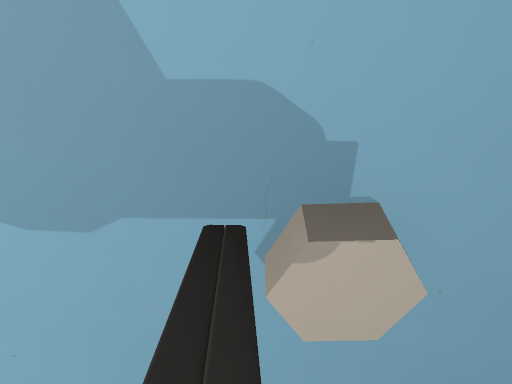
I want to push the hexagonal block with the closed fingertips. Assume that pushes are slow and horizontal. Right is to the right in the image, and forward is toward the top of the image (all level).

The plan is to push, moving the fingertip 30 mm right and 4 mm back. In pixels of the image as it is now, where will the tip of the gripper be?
(320, 242)

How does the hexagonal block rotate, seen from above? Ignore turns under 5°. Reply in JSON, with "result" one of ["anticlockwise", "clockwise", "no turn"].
{"result": "clockwise"}
